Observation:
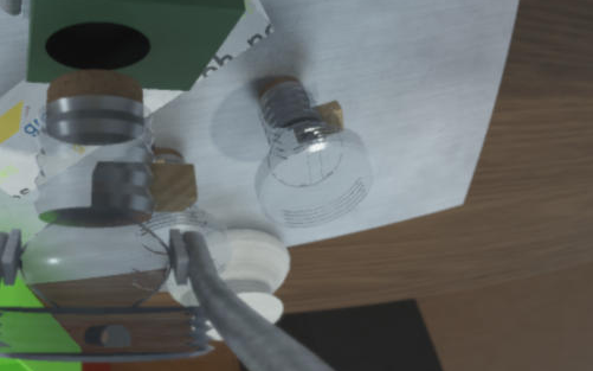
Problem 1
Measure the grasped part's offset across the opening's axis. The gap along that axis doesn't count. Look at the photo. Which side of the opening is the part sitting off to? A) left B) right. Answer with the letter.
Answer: A
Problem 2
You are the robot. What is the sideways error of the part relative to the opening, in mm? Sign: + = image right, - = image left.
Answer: -0.7 mm
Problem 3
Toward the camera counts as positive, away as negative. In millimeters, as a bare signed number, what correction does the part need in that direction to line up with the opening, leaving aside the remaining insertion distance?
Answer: 5.1
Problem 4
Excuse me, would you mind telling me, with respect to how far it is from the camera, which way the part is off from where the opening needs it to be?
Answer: Too far from the camera
